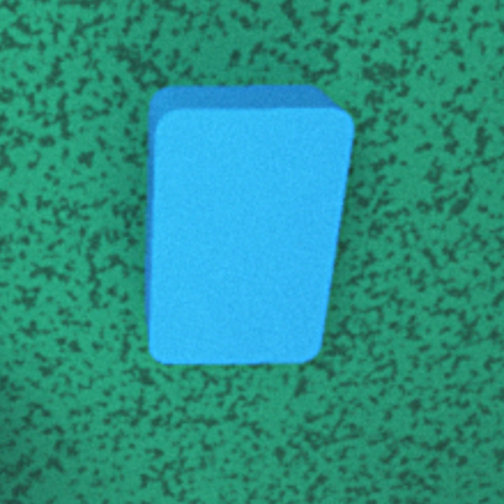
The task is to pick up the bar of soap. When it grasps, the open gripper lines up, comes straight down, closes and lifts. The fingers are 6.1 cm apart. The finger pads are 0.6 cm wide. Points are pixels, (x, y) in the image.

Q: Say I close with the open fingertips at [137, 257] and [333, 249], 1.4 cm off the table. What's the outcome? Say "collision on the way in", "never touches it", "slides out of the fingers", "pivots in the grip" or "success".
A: success
